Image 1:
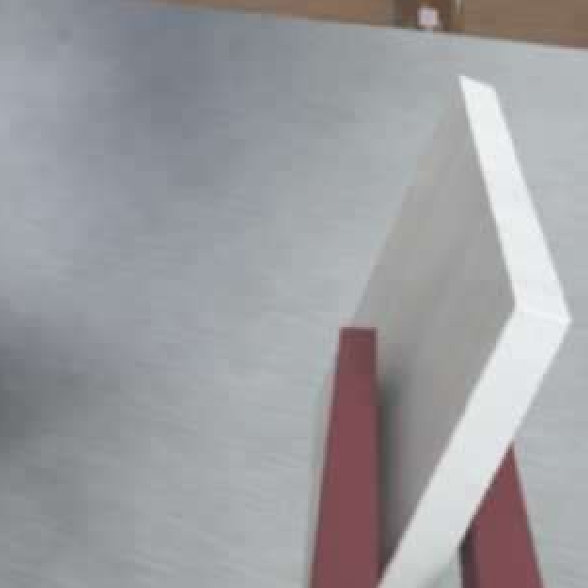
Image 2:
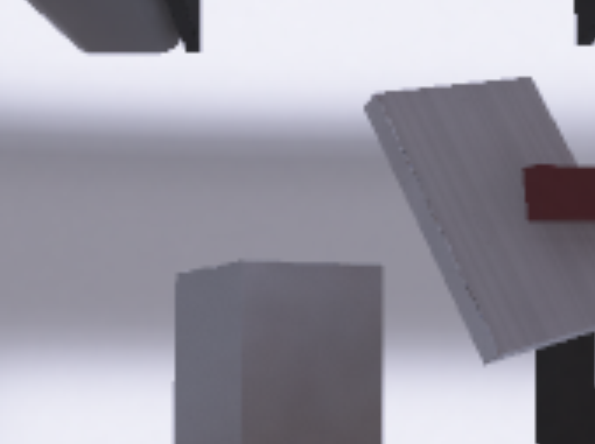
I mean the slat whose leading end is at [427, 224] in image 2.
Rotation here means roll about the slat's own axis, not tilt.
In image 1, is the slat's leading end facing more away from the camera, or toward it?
Away
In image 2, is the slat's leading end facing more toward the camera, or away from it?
Toward
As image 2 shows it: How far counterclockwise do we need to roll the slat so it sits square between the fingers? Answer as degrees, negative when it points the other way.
-18.5
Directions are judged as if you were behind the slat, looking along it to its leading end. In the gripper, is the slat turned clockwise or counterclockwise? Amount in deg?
18.5° clockwise
